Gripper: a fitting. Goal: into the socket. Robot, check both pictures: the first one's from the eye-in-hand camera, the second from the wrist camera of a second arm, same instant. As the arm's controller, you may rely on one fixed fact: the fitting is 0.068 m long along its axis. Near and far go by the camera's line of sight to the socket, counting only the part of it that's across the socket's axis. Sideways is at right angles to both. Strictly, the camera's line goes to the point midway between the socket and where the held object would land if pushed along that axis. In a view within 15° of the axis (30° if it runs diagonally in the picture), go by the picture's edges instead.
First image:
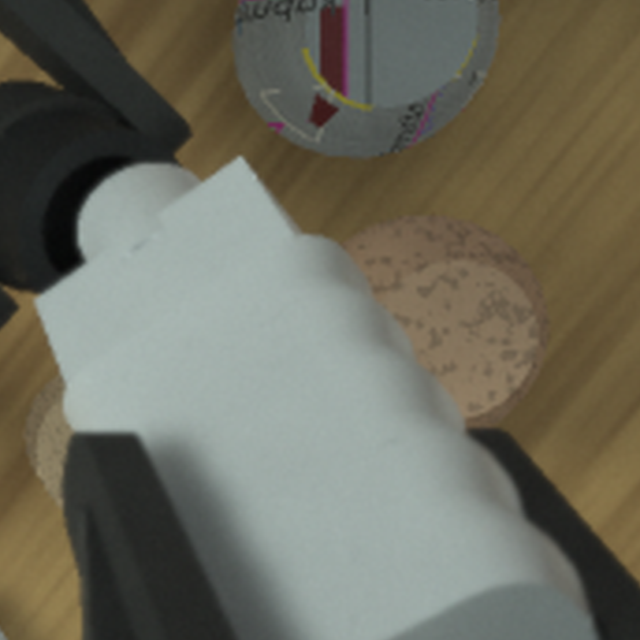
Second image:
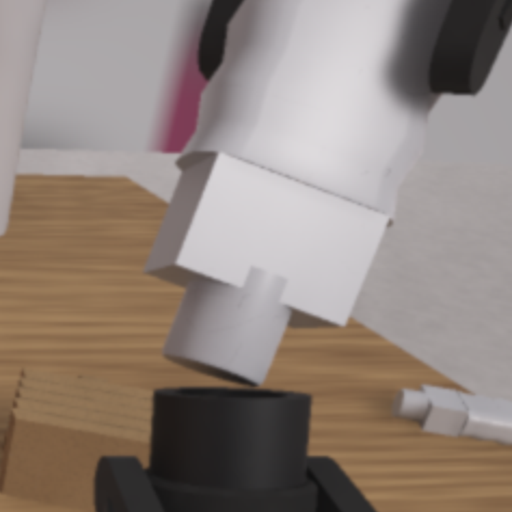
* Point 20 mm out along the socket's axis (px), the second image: [240, 240]
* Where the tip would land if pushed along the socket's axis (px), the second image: [208, 392]

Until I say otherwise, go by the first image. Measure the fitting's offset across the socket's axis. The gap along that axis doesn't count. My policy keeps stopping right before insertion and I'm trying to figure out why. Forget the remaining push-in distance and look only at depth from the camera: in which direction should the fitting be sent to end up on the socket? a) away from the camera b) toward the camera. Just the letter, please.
b

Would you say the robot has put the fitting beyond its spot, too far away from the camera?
Yes
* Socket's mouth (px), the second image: [230, 392]
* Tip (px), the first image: [142, 218]

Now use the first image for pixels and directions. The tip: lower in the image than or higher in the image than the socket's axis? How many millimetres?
2 mm higher
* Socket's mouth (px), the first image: [104, 222]
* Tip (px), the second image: [209, 370]

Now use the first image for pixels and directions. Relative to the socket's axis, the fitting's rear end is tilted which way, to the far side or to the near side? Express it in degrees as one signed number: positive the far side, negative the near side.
-4
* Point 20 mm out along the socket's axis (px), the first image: [208, 272]

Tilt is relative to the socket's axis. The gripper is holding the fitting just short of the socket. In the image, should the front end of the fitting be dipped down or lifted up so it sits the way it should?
down

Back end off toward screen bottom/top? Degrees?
Toward screen bottom, 19°
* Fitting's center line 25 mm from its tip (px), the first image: [213, 355]
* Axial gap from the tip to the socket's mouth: 3 mm
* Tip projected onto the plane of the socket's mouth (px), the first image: [128, 212]
